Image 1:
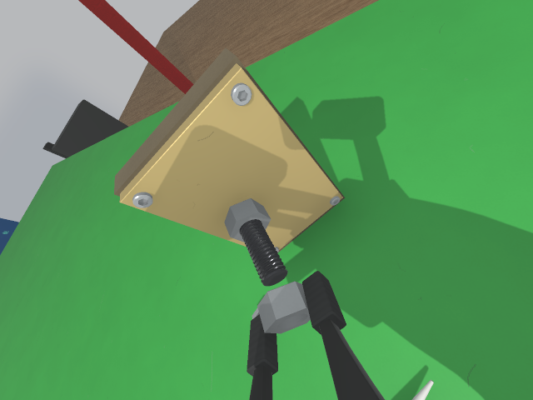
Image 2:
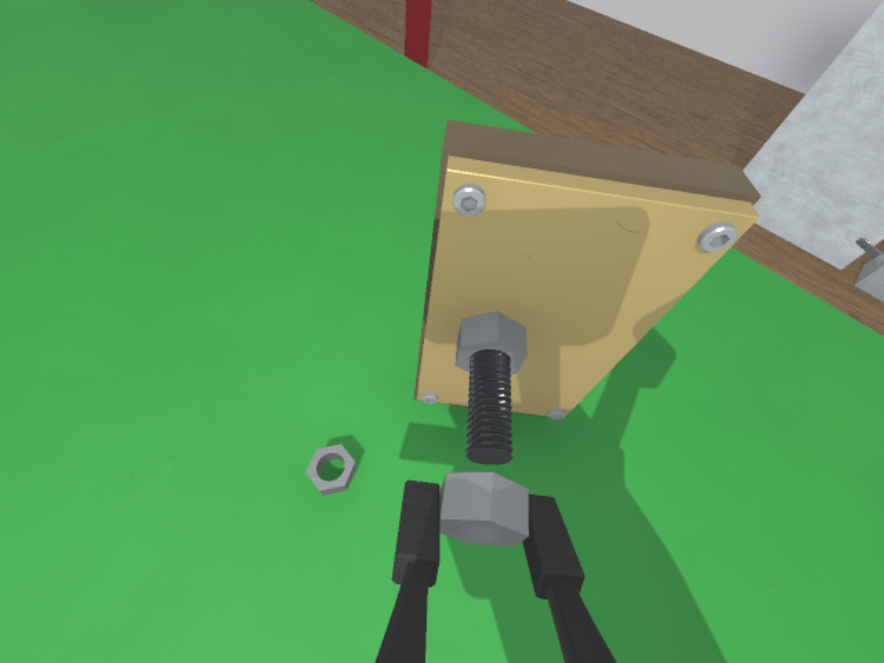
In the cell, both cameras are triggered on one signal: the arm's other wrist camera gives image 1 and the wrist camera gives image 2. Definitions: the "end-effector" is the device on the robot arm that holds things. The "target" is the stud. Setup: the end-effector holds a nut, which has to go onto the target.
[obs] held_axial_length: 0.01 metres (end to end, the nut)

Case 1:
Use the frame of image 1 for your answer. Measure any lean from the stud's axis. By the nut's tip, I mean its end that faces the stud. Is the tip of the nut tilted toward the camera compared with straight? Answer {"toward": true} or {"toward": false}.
{"toward": false}

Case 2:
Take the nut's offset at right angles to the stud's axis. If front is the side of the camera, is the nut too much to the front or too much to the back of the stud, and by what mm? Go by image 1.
Too much to the back, 2 mm.

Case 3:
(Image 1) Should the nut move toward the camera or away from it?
toward

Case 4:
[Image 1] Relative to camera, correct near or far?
Near

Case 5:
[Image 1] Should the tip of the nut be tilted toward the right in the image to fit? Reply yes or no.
no

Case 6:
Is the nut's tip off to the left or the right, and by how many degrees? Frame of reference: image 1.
The right, 6°

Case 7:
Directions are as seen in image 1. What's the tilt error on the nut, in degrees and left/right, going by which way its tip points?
6° right
